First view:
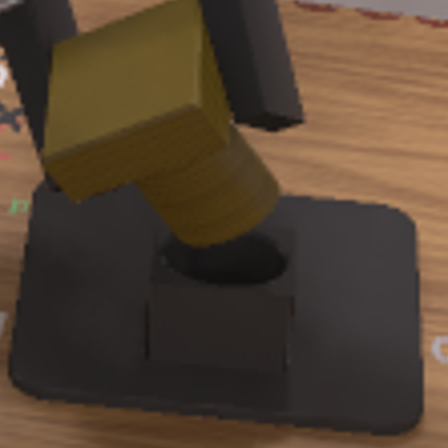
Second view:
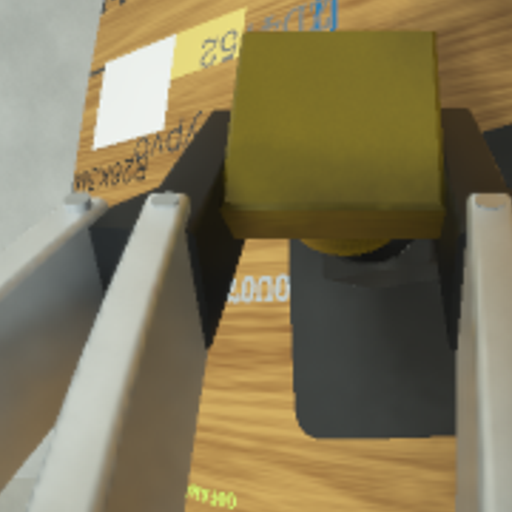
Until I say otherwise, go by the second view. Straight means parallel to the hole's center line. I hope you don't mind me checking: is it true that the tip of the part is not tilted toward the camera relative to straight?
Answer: Yes
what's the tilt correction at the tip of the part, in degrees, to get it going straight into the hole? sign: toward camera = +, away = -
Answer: +27°
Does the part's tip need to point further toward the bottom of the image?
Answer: No
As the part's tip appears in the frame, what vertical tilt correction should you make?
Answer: Tip tilted up
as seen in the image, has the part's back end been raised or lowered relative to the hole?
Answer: it's been raised.
